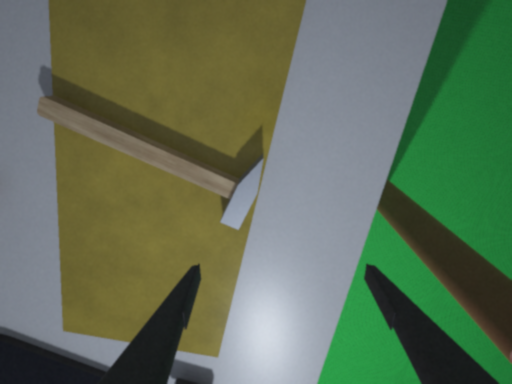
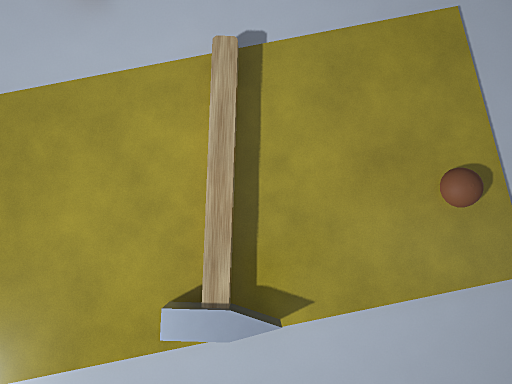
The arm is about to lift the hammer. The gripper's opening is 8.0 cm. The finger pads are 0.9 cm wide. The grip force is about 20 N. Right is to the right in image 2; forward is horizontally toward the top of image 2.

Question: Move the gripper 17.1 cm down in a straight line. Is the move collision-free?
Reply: Yes.
